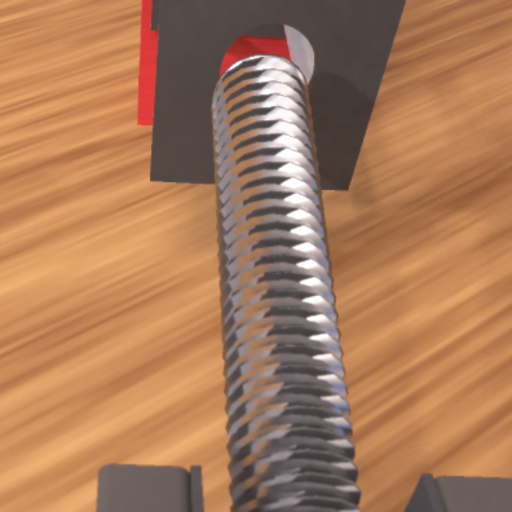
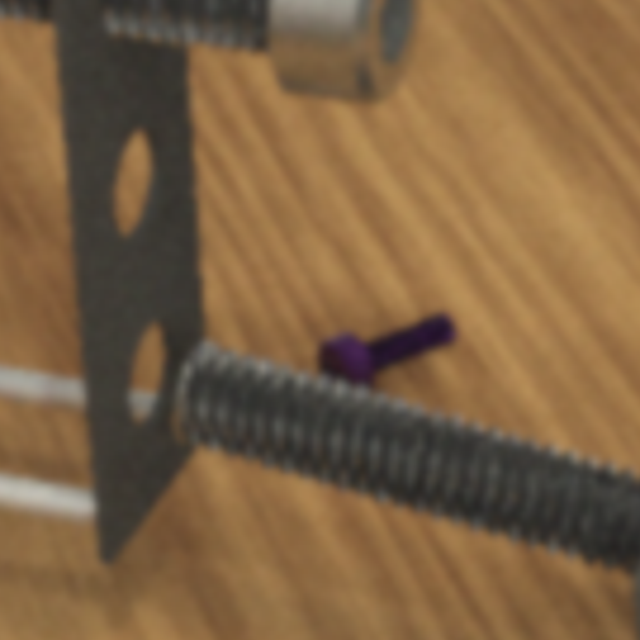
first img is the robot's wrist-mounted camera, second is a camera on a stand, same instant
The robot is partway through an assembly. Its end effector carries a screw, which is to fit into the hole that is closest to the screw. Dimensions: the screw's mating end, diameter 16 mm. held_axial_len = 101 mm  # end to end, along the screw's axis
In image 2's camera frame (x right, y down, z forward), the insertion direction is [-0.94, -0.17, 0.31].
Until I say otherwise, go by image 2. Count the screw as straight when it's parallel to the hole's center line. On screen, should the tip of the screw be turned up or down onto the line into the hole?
down
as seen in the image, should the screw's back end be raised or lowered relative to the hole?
it should be raised.
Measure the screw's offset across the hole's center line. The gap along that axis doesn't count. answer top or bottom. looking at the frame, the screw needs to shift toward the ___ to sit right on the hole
top
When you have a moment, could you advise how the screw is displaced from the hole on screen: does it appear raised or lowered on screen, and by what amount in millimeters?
Lowered, 1.2 mm
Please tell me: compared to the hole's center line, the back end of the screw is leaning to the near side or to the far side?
far side
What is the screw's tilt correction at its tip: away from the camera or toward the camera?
The tip needs 5° away from the camera.
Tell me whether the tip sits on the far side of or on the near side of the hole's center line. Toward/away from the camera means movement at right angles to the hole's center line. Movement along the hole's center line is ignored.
near side
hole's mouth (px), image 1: [267, 74]
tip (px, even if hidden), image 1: [258, 95]
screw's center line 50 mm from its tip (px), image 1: [280, 339]
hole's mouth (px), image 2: [153, 375]
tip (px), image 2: [191, 390]
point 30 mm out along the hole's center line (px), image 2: [343, 408]
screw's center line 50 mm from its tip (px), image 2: [511, 487]
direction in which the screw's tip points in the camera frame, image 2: [-0.93, -0.28, 0.22]
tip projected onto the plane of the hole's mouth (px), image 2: [148, 383]
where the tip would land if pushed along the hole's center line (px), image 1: [255, 74]
